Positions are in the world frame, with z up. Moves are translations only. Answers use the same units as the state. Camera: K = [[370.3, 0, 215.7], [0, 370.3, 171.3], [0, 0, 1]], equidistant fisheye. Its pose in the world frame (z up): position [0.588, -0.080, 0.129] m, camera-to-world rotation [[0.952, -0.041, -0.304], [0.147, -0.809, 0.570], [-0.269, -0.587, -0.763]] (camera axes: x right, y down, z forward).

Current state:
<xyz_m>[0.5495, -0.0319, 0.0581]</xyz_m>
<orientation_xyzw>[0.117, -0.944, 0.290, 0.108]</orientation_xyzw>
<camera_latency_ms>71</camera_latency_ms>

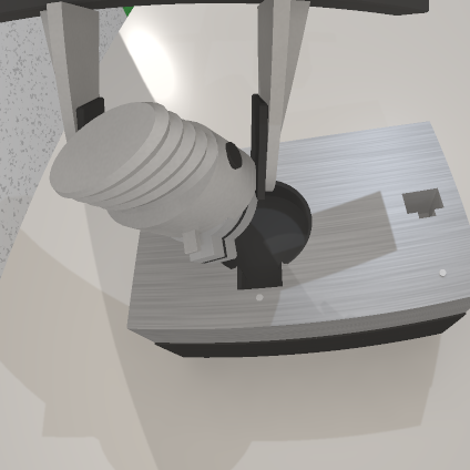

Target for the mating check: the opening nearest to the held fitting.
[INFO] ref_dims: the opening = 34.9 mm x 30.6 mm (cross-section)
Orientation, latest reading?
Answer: [0.117, -0.944, 0.290, 0.108]

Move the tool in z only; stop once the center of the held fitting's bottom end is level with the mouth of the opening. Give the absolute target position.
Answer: [0.5495, -0.0319, 0.0441]
